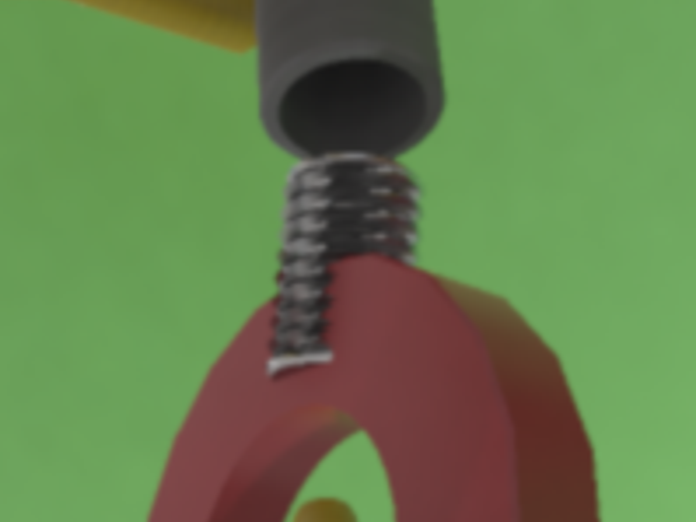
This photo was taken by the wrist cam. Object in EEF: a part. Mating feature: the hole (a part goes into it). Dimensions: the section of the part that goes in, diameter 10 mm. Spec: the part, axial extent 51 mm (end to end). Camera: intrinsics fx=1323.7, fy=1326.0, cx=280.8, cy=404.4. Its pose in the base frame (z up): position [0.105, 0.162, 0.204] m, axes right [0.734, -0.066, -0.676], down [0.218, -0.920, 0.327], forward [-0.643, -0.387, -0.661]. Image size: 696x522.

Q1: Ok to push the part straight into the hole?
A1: Not yet. Swing the part's rear end 9° to the right and 13° nearer to the camera, pivoting on its tip. Shift the part 1.5 mm nearer to the camera. Then guide it straight in.

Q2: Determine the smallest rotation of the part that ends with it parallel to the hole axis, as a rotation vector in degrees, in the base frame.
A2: [-6, 6, 13]

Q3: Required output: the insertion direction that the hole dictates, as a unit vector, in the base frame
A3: [-0.53, 0.61, -0.58]

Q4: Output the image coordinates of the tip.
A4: (354, 181)

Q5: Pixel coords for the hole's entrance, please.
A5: (352, 111)

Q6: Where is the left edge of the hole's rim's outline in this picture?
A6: (278, 119)

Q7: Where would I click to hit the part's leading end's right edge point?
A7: (423, 184)

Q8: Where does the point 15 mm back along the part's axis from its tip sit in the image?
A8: (337, 387)

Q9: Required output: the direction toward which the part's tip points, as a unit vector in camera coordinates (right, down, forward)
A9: [0.09, -0.96, 0.27]

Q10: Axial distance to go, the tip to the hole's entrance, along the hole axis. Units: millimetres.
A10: 5.0 mm

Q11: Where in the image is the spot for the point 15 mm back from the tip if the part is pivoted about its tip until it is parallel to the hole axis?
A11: (369, 366)

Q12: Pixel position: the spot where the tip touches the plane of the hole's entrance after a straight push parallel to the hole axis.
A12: (350, 126)
